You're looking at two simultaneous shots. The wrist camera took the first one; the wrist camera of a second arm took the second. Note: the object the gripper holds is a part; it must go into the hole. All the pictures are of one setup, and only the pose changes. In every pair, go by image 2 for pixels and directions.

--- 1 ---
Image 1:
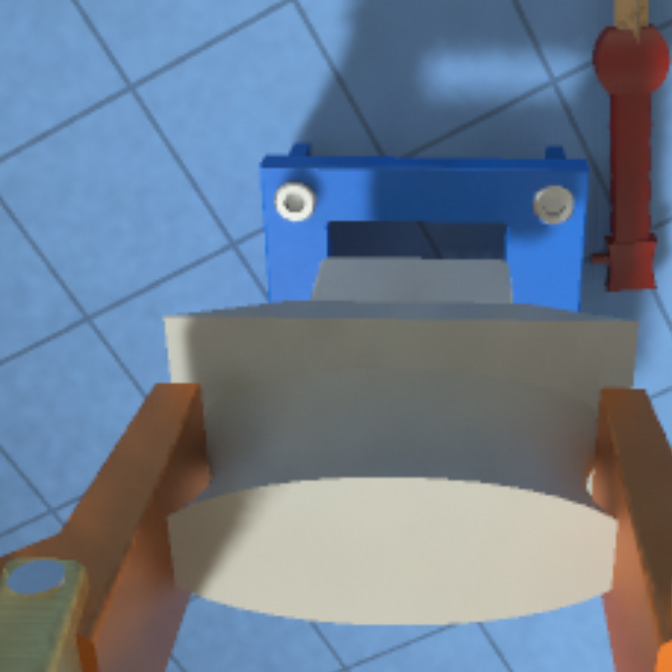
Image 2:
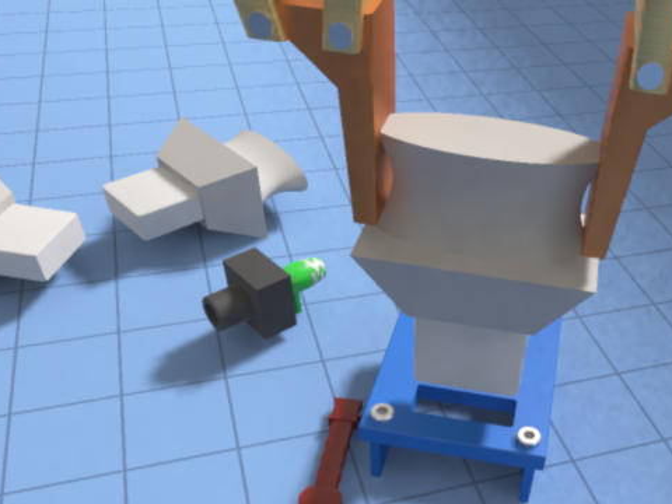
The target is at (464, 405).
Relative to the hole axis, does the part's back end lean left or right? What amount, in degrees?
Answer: 0 degrees

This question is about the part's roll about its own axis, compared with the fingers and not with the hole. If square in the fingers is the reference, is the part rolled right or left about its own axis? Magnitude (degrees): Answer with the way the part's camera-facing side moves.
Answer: 0 degrees
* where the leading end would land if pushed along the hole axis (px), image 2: (465, 400)

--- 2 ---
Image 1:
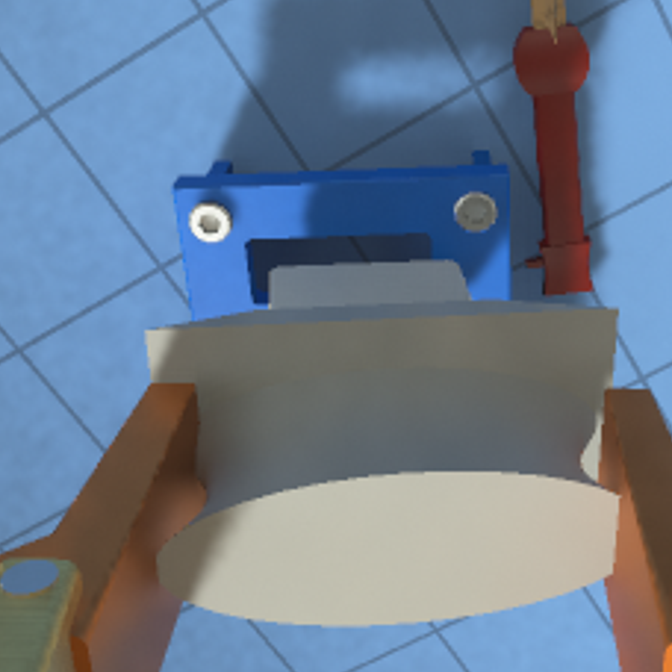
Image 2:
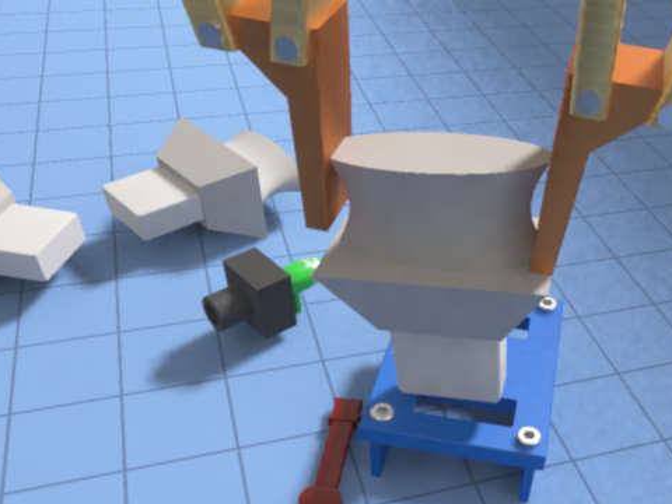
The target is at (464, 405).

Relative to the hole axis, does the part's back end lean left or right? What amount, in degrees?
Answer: left, 7 degrees

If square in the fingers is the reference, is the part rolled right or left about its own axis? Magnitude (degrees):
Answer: 0 degrees
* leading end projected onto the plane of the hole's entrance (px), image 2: (451, 397)

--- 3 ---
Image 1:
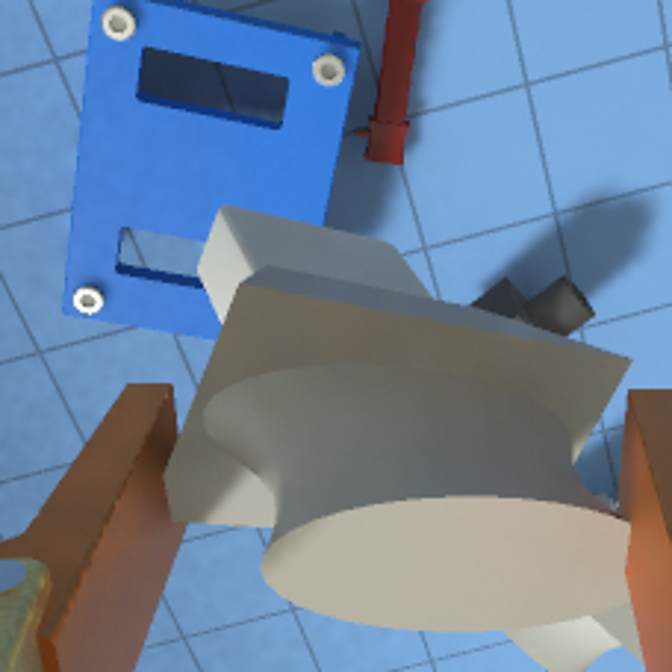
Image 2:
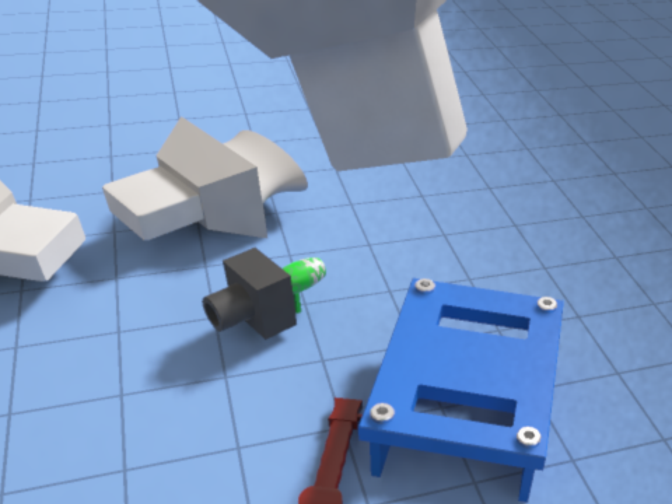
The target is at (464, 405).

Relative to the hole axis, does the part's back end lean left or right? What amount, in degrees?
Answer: left, 19 degrees

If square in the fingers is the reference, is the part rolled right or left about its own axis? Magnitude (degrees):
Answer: left, 26 degrees
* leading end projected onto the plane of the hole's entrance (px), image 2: (399, 393)
